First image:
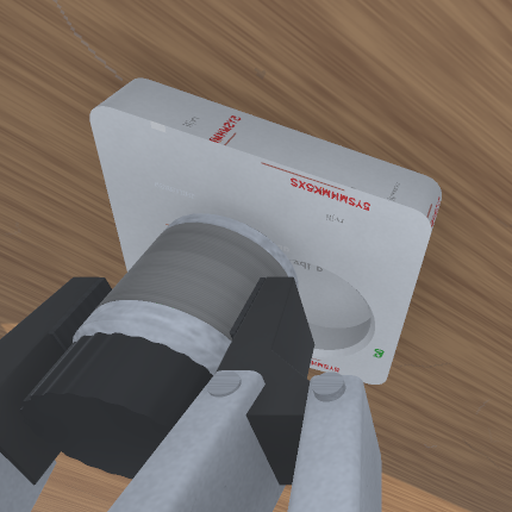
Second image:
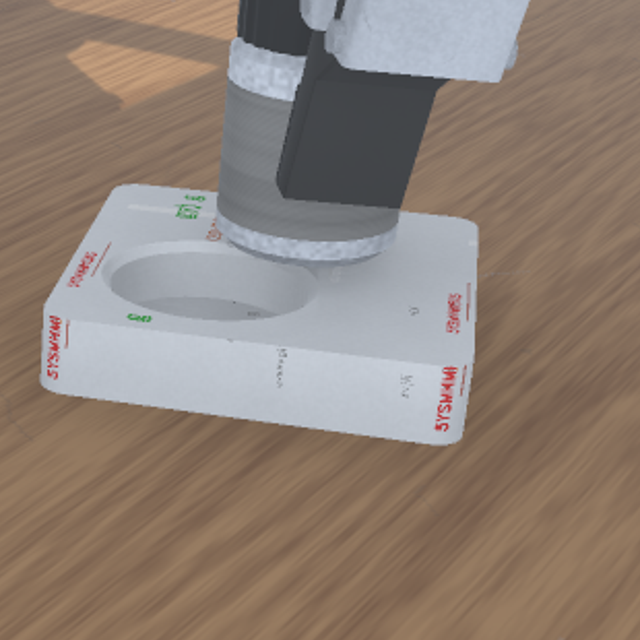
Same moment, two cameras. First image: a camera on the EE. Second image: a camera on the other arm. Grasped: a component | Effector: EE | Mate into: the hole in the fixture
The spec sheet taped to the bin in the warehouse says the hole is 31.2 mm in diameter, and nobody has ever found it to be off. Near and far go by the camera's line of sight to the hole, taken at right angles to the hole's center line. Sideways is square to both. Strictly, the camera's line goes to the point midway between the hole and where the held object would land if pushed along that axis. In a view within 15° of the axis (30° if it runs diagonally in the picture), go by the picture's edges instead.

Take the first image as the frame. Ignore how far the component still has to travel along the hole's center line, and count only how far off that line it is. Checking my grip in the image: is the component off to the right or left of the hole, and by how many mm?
Left, 18.7 mm
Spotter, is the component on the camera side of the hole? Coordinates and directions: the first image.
Yes
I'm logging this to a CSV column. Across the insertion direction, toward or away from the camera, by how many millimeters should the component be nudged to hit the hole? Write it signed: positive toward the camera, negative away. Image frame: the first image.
-7.9
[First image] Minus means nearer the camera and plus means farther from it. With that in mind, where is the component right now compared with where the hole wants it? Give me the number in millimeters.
-7.9 mm
